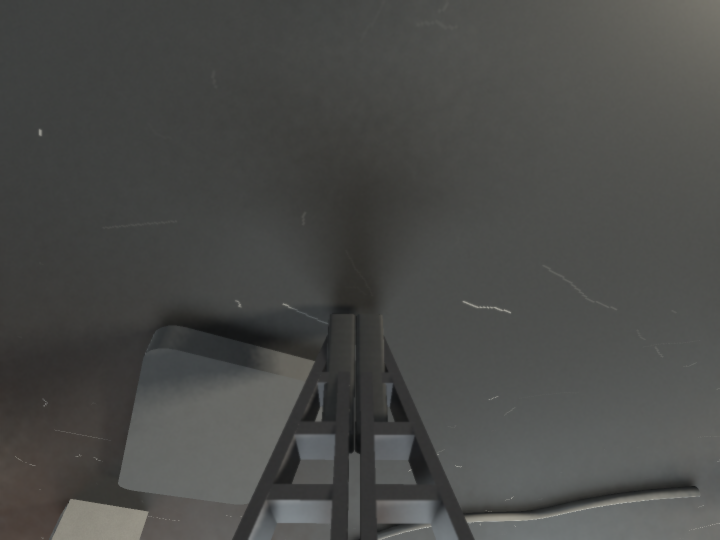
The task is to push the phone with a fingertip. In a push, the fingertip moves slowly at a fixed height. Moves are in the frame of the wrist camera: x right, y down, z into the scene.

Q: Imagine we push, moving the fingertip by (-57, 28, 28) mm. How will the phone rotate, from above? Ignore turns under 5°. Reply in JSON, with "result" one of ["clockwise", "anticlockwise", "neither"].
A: {"result": "anticlockwise"}

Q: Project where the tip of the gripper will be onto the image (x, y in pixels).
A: (208, 389)

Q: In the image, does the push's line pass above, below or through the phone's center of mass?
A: Above it

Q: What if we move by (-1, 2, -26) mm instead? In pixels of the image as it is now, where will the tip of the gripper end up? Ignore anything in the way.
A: (348, 350)

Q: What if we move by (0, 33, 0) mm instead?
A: (355, 429)

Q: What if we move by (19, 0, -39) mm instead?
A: (440, 351)
